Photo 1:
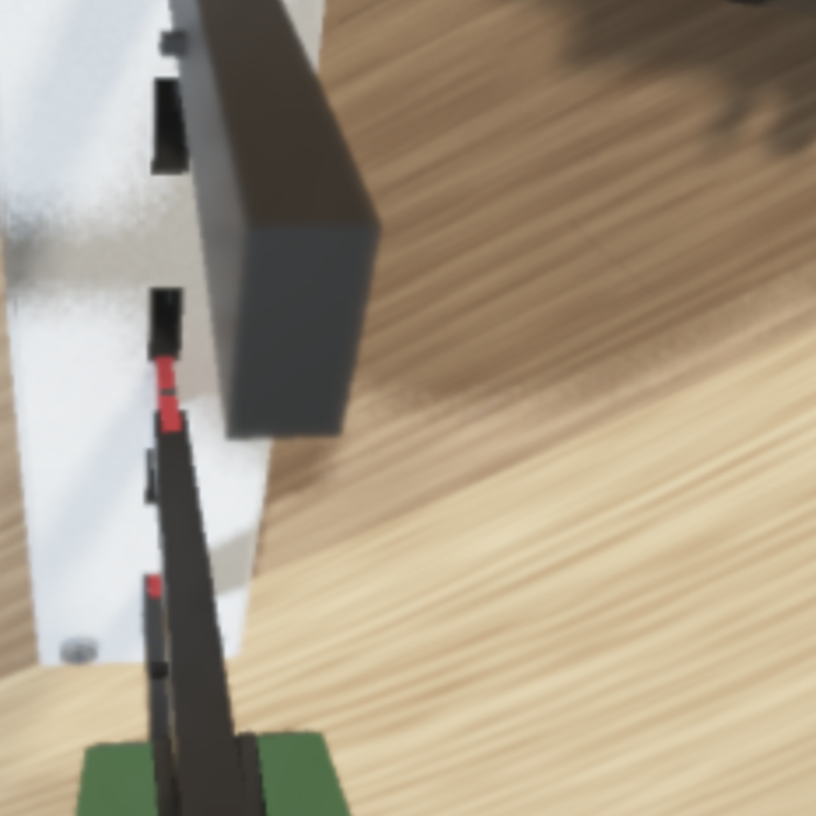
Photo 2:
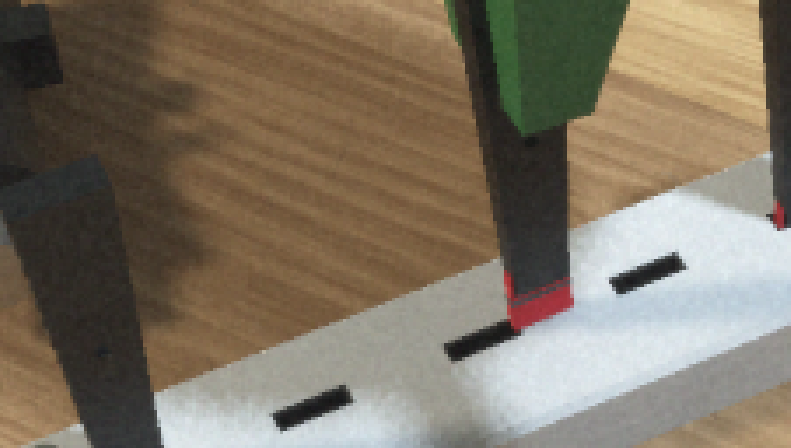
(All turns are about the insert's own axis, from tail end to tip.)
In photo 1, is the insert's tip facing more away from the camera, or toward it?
away

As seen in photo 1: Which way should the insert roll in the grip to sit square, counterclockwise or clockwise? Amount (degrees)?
0 degrees
